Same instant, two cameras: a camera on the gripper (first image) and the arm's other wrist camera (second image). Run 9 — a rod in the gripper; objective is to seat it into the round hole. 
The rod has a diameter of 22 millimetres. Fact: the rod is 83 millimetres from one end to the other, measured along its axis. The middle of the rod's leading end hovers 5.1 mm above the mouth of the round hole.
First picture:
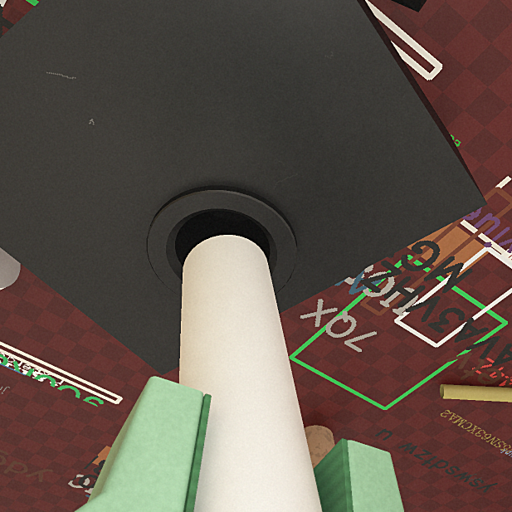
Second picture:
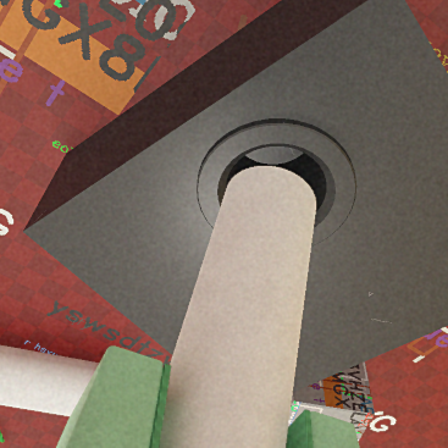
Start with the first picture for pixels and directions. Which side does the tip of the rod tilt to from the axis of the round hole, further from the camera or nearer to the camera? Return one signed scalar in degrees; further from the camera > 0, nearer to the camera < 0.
8

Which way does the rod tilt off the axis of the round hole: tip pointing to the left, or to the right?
left

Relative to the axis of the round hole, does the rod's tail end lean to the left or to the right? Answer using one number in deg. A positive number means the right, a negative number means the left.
8

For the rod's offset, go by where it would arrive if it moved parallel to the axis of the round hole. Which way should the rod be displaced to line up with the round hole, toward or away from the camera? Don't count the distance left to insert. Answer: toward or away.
toward

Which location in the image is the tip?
[226, 271]

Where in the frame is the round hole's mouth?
[221, 254]

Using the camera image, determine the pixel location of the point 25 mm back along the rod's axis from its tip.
[232, 336]

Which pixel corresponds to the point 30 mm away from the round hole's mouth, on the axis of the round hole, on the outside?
[205, 341]

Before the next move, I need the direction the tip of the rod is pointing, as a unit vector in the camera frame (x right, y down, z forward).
[-0.15, -0.44, 0.89]

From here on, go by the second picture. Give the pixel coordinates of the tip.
[270, 201]

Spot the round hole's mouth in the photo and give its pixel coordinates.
[276, 194]

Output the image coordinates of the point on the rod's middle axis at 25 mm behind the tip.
[252, 283]

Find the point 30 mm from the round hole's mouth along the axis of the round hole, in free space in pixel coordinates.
[280, 280]

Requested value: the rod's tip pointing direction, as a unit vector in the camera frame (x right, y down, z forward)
[0.18, -0.62, 0.77]

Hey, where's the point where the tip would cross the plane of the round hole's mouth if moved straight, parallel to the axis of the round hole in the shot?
[270, 189]

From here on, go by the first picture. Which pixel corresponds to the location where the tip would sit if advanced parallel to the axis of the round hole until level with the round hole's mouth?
[228, 259]
